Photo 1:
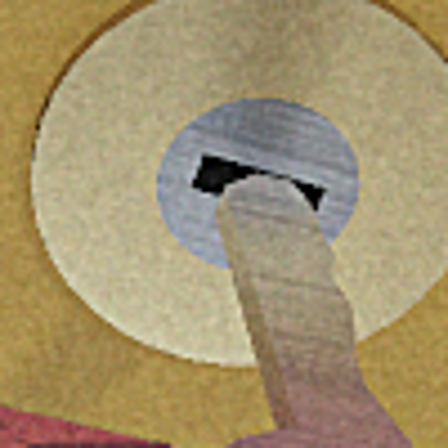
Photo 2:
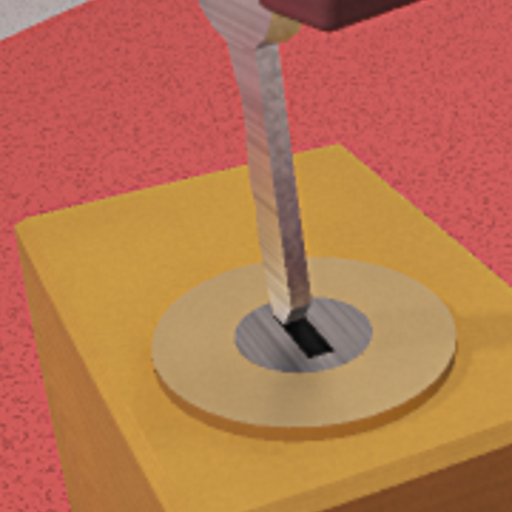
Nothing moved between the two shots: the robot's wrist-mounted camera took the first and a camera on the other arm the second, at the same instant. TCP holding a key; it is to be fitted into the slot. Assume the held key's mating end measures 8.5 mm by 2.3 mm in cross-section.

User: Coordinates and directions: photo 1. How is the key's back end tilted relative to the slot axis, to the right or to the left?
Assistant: right
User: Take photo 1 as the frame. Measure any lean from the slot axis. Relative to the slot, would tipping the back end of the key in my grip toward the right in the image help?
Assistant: No
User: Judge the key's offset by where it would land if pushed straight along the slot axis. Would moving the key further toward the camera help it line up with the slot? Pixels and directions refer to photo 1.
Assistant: No
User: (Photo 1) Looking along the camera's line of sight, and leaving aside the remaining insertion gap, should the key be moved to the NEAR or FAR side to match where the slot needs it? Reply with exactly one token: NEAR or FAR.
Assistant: FAR
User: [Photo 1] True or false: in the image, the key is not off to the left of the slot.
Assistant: True
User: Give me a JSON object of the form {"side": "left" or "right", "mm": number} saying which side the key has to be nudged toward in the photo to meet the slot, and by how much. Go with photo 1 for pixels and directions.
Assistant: {"side": "left", "mm": 0.7}
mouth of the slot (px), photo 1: [258, 187]
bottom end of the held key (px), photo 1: [269, 190]
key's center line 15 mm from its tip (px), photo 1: [311, 315]
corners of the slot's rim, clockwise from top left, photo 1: [204, 152], [326, 188], [311, 222], [190, 187]
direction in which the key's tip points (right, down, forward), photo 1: [-0.21, -0.66, 0.72]
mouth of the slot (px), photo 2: [303, 333]
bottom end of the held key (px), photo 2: [288, 315]
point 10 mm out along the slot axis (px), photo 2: [299, 249]
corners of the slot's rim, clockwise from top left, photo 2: [272, 316], [298, 308], [335, 351], [308, 359]
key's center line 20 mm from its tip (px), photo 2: [262, 133]
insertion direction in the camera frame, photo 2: [0.00, 0.84, 0.54]
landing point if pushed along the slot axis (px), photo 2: [289, 336]
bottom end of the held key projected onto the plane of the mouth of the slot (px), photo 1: [266, 170]
